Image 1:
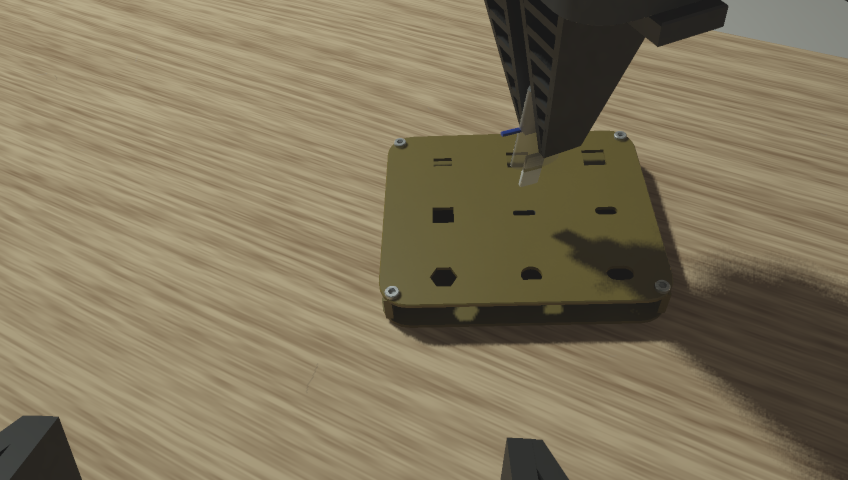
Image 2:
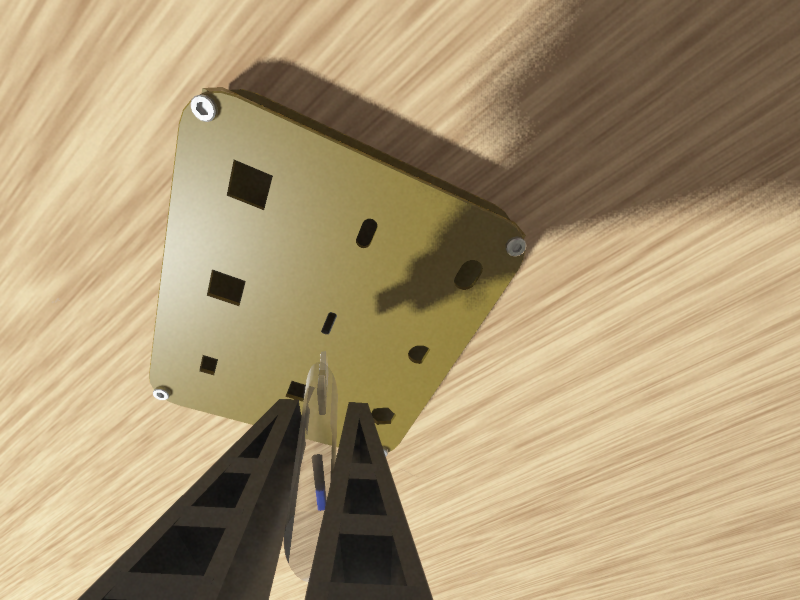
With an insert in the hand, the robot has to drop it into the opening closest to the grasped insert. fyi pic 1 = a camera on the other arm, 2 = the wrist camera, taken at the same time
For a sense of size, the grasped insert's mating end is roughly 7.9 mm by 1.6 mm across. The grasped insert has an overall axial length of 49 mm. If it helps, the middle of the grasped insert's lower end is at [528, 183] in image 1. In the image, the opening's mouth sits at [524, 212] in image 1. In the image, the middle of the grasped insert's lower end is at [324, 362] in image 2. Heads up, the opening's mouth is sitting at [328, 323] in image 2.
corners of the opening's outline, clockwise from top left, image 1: [513, 211], [534, 210], [535, 214], [513, 215]
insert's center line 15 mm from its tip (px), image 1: [535, 156]
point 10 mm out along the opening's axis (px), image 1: [525, 195]
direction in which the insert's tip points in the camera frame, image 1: [-0.06, 0.60, 0.80]
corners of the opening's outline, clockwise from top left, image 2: [329, 312], [336, 314], [328, 334], [321, 332]
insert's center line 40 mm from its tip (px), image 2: [313, 494]
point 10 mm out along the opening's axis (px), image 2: [323, 342]
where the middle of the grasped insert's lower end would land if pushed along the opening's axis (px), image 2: [334, 324]
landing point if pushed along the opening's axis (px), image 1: [525, 215]
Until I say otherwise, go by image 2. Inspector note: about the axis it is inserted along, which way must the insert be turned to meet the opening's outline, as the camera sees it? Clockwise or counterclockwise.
clockwise
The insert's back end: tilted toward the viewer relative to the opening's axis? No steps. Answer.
yes
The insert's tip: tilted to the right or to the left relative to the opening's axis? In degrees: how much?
left, 5°
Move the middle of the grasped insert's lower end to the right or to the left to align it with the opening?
left
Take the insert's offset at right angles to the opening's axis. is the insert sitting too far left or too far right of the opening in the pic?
too far right
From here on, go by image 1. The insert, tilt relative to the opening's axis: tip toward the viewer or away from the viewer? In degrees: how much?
away, 4°
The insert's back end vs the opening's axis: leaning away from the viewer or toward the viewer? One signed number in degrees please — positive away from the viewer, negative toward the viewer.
-4
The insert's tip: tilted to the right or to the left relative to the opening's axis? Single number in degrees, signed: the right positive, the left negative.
-7
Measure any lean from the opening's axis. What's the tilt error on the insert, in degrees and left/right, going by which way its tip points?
7° left
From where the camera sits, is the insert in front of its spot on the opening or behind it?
in front
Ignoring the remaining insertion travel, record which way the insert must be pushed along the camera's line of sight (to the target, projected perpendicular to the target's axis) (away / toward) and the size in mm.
Away, 2 mm
